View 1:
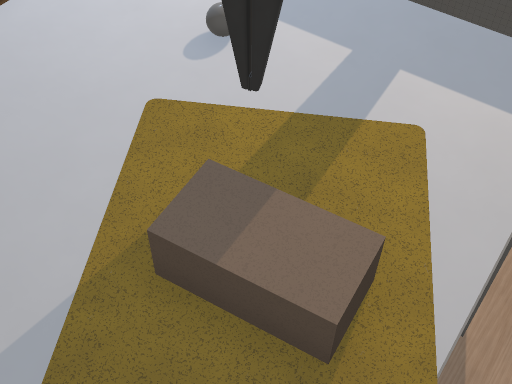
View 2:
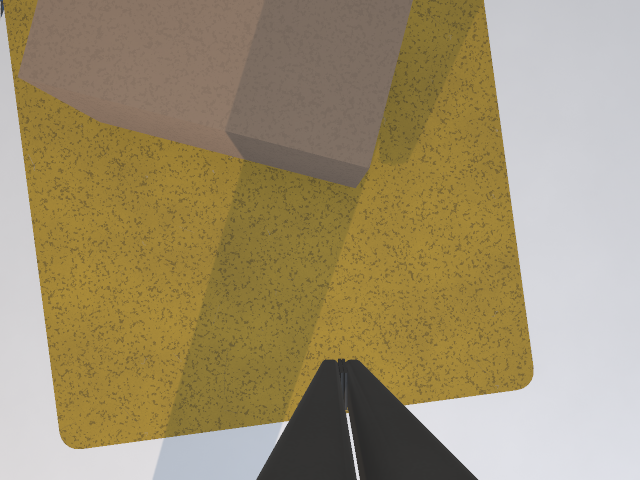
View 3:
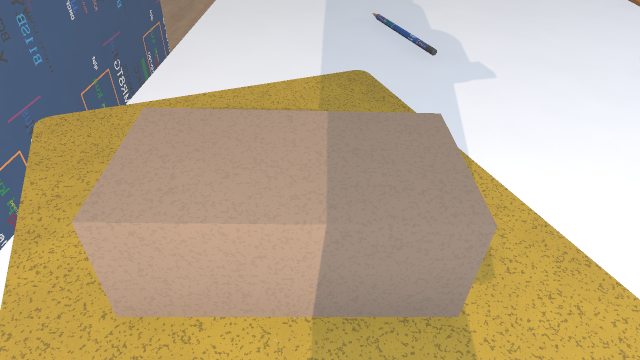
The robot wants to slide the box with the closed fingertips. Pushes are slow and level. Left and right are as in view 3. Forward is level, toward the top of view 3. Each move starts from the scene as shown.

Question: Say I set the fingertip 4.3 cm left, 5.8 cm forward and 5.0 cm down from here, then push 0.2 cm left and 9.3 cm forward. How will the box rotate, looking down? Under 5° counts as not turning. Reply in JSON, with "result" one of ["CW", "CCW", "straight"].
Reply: {"result": "CCW"}

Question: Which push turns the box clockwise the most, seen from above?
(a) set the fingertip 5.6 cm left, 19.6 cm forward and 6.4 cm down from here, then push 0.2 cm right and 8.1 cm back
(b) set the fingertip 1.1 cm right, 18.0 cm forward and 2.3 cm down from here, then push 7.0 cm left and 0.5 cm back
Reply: (a)

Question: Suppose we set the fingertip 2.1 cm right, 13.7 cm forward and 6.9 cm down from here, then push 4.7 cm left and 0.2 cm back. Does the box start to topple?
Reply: No

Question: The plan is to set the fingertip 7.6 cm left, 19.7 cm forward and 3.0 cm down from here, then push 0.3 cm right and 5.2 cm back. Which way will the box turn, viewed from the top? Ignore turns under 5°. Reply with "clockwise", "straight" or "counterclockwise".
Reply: clockwise

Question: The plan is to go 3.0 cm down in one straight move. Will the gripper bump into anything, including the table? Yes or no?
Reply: No

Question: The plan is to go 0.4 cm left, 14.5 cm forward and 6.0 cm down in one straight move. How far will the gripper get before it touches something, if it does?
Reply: About 9.1 cm

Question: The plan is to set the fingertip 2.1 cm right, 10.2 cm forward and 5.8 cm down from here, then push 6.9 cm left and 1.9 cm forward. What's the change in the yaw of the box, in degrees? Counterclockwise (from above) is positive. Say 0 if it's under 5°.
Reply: 0

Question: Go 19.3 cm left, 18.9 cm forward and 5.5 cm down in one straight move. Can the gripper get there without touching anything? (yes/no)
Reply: no

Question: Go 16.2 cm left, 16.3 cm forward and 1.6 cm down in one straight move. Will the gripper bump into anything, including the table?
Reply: Yes
